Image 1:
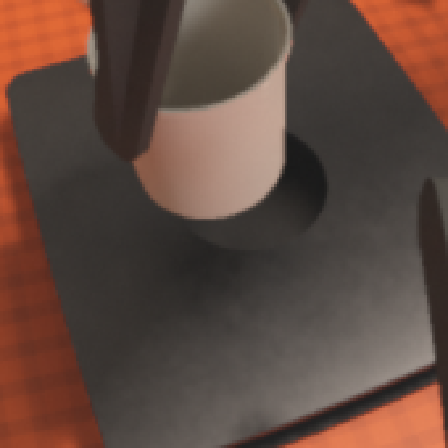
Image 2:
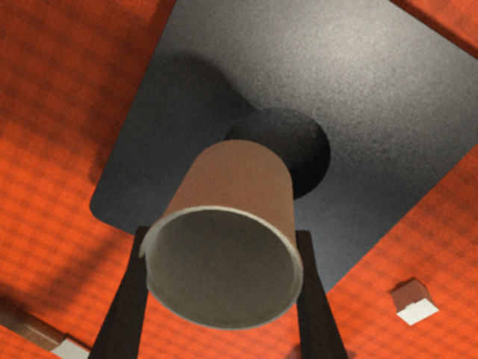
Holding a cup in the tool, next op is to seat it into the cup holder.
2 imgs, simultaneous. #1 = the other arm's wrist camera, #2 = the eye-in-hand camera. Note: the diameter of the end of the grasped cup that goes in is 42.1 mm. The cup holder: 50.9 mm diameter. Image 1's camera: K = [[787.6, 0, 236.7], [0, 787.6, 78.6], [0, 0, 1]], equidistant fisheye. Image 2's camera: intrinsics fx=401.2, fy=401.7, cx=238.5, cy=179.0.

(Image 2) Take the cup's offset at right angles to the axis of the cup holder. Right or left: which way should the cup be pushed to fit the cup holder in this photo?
It should be pushed to the right.

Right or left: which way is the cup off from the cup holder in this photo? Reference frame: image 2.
It's off to the left.

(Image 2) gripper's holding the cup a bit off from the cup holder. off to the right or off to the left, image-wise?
to the left

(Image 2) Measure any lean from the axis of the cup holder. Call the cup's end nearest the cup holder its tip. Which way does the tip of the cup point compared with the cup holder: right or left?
Right

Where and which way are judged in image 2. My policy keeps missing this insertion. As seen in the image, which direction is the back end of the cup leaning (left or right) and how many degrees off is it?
Left, 4.5 degrees

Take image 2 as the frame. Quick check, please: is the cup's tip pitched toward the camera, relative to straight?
No

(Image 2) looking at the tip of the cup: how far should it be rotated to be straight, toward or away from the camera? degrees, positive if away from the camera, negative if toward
-2.1°

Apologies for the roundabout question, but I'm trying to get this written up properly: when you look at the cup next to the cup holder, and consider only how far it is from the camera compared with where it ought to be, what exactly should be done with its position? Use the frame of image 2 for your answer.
Move it farther from the camera

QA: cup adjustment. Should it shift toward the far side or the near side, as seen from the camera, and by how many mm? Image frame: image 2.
Far side, 2.3 mm
